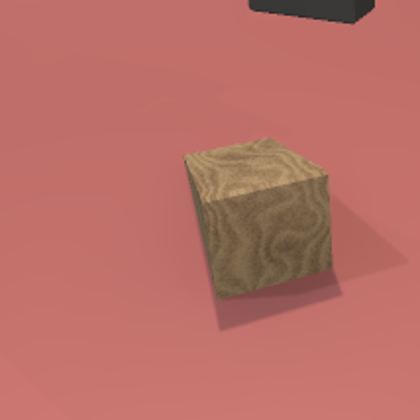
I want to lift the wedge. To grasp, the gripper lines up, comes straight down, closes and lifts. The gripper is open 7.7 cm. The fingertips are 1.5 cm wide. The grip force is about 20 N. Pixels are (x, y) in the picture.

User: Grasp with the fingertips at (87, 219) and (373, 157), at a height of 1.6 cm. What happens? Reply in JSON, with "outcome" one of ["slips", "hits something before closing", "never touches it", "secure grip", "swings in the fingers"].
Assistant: {"outcome": "secure grip"}
